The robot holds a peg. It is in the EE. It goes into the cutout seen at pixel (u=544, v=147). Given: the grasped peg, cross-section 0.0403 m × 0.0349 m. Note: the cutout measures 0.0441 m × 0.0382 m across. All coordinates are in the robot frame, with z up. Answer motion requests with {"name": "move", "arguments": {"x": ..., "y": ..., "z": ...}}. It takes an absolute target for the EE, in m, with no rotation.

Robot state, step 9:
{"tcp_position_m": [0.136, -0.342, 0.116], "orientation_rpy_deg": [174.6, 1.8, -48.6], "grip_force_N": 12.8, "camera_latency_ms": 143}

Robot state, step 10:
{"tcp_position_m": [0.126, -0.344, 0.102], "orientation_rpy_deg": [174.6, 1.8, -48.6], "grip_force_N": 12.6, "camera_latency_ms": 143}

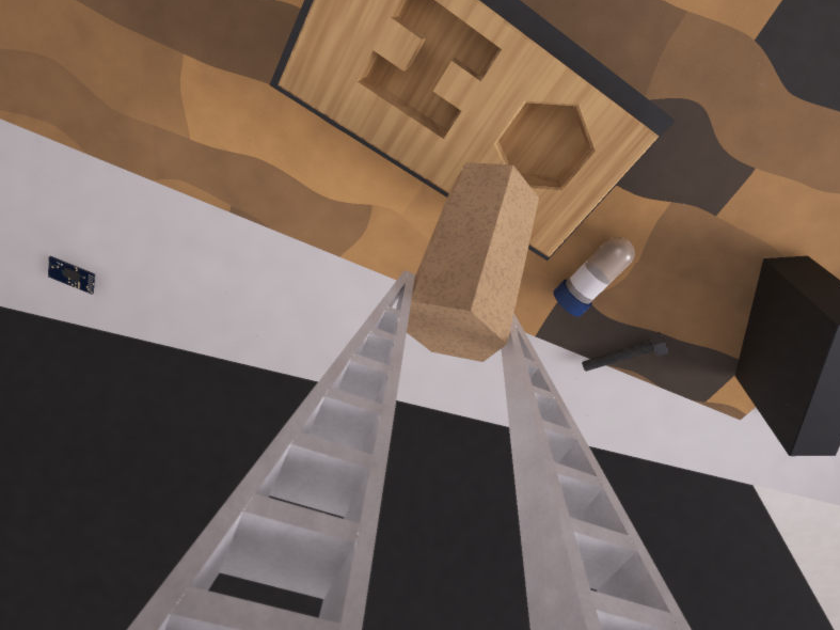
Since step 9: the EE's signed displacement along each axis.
[-0.010, -0.002, -0.014]

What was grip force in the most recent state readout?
12.6 N

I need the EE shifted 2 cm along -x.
{"name": "move", "arguments": {"x": 0.106, "y": -0.344, "z": 0.102}}
